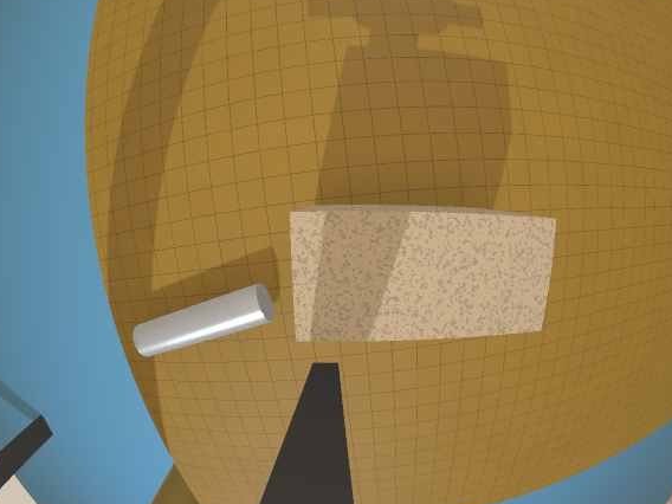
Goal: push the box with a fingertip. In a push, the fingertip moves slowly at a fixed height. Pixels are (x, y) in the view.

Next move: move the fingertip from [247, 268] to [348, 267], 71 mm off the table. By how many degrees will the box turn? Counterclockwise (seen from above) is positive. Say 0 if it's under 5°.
0

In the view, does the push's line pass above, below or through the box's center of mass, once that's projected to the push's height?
Through it

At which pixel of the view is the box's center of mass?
[412, 256]

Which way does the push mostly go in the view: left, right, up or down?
right
